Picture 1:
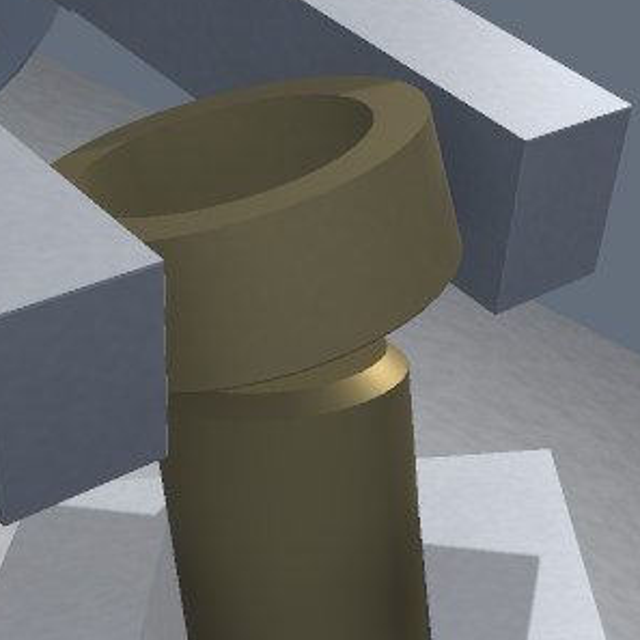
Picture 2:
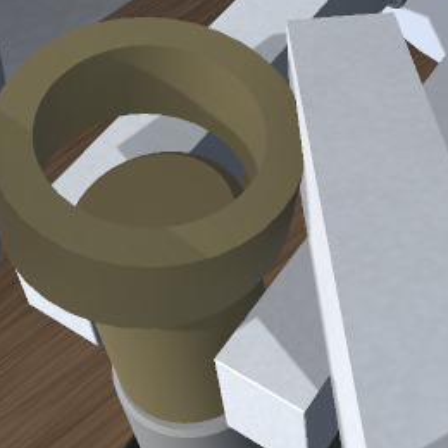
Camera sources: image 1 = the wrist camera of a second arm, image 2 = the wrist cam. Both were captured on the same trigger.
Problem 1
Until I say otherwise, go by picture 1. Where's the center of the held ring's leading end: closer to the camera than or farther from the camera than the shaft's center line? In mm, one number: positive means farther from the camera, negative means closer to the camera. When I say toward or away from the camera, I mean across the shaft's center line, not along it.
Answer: 0.5

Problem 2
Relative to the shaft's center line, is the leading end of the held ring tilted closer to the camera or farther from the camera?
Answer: farther

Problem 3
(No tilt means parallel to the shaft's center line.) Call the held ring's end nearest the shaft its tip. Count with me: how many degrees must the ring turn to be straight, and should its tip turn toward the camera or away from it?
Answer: 6.1 degrees, toward the camera.

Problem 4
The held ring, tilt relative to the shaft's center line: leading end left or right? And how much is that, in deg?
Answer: right, 10.6 degrees
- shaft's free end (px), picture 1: [277, 352]
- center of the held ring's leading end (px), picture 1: [268, 292]
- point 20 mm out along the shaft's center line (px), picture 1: [242, 51]
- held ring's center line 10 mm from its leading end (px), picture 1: [223, 153]
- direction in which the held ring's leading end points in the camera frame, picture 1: [0.19, 0.81, 0.56]
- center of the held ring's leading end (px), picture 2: [146, 197]
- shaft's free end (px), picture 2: [156, 217]
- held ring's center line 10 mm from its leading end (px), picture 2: [151, 130]
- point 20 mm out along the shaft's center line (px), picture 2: [116, 82]
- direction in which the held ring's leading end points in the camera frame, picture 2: [-0.16, 0.68, 0.71]
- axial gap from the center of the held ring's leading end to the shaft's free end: 4.2 mm
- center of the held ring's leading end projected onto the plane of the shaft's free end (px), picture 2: [154, 222]
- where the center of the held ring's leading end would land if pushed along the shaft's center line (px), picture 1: [275, 350]

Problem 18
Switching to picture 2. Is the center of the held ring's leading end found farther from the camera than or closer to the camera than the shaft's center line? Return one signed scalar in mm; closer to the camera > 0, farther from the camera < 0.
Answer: 0.5
